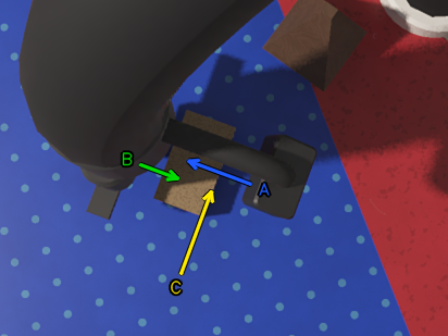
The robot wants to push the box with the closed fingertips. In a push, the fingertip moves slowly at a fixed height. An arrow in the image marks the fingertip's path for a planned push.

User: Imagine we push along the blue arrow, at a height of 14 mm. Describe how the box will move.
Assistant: It slides along with almost no turn.
